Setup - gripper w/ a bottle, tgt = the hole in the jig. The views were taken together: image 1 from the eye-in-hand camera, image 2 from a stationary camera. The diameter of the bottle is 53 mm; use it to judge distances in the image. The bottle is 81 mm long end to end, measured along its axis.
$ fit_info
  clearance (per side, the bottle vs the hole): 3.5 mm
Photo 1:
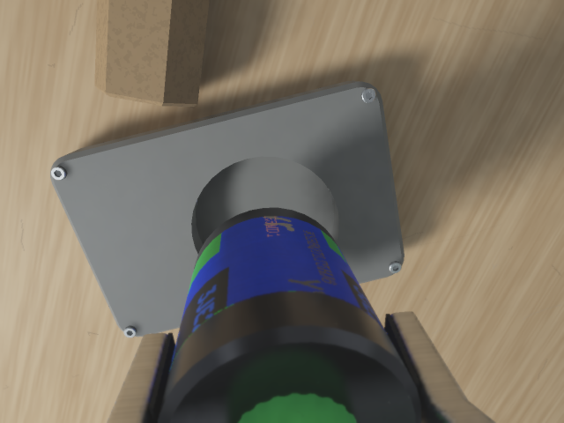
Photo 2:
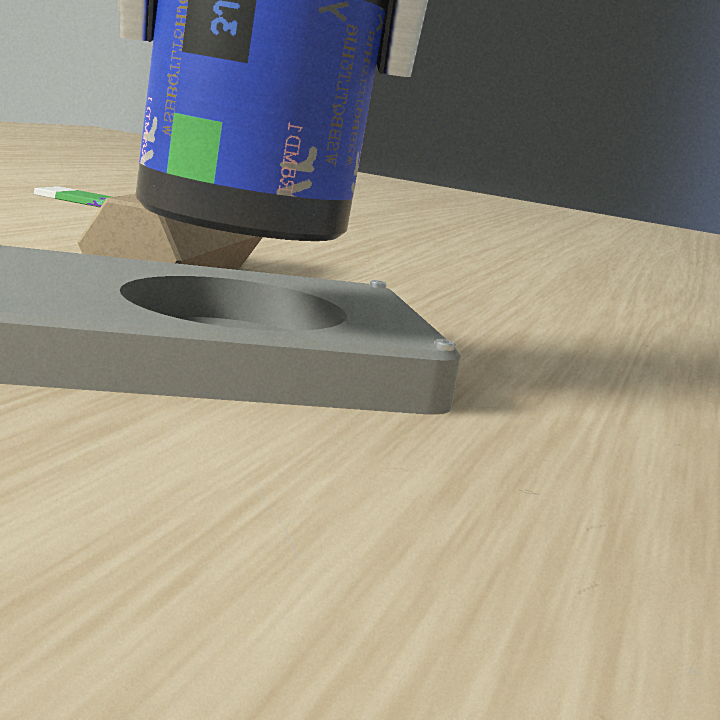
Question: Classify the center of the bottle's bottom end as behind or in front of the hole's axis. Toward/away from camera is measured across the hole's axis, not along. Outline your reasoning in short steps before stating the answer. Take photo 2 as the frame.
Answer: Photo 2: leading end at [242, 219], hole at [235, 301]
Photo 1: leading end at [269, 275], hole at [266, 229]
Let g be the gap along the axis, d the offset away from photo 2's camera, and s the offset to the right in photo 2
s ≈ -0.7 mm
In photo 2 it looks 20.4 mm out along the axis: 0.98 g + 0.21 d = 20.4
In photo 1 it looks 16.6 mm out along the axis: 0.38 g - 0.92 d - 0.06 s = 16.6
Solving: g = 22.7 mm, d = -8.6 mm
So: in front
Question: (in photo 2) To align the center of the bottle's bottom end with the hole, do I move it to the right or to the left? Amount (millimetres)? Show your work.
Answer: Leading end at [242, 219], hole at [235, 301]
Gap along the axis ≈ 22.7 mm
Pushed straight in, it lands at [232, 307]
Its miss has a component of 2.6 px to the left
Scale that way ≈ 3.87 px/mm
Offset = 2.6 / 3.87 = 0.7 mm
So: right, 0.7 mm
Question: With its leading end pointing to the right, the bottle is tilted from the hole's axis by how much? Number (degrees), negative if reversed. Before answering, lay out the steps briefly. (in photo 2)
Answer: Leading end at [242, 219]
50 mm back along its center line: [272, 12]
If it were straight, that would be at [265, 11]
The difference has a component of 6.5 px to the right
At about 4.24 px/mm, that's 6.5 / 4.24 = 1.5 mm
Its rear end leans asin(1.5 / 50) = 2° that way, so its leading end points to the left
So: -2
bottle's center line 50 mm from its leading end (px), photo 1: [284, 377]
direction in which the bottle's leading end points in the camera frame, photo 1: [-0.10, -0.33, 0.94]
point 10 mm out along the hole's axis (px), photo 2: [239, 264]
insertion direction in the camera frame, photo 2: [-0.14, 0.96, 0.25]
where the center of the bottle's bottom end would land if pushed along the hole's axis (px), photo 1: [267, 248]
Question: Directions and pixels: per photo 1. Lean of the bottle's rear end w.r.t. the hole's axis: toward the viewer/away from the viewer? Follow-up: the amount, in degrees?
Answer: 0°
